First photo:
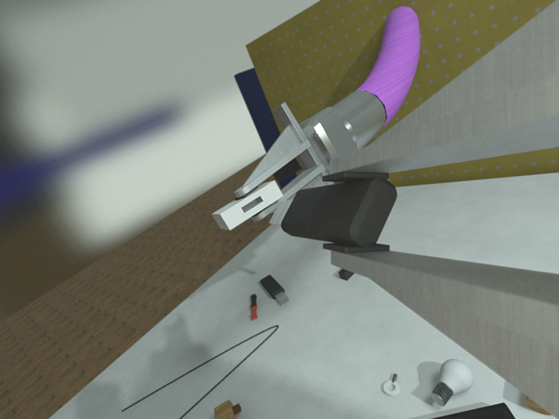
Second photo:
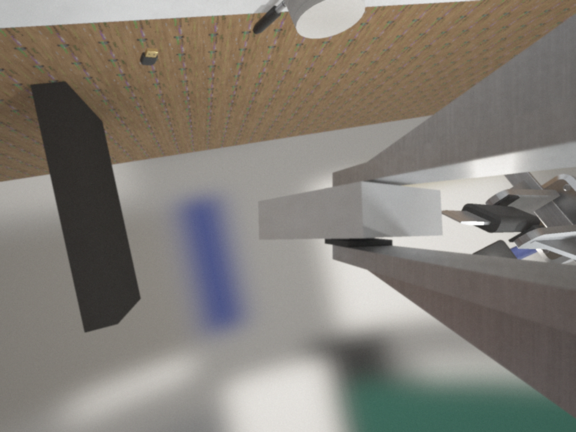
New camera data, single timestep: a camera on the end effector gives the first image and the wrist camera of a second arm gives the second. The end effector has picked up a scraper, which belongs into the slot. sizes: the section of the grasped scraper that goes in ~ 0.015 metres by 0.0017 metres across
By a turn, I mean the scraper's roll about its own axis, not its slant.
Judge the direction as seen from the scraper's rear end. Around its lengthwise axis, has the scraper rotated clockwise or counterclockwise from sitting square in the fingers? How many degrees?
Clockwise, 30.0°

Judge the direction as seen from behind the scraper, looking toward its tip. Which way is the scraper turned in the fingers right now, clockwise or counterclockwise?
Clockwise

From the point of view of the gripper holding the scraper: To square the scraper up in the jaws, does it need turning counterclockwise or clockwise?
Counterclockwise
